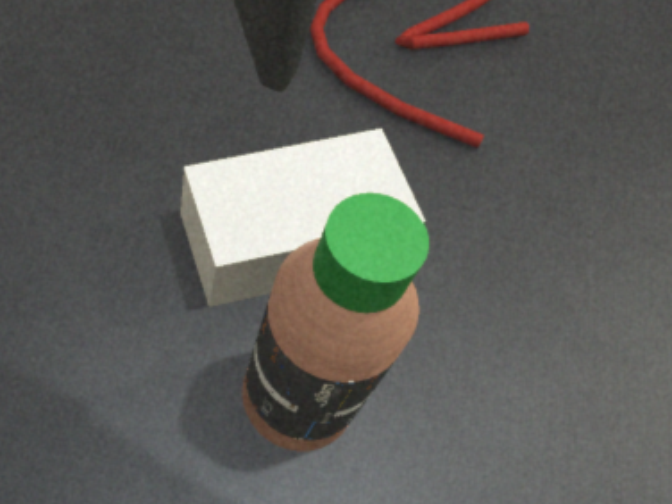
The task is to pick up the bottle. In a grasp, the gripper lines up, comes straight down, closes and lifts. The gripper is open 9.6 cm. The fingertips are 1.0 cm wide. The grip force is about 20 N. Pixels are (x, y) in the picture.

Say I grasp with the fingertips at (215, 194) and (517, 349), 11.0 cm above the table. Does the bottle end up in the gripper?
Yes
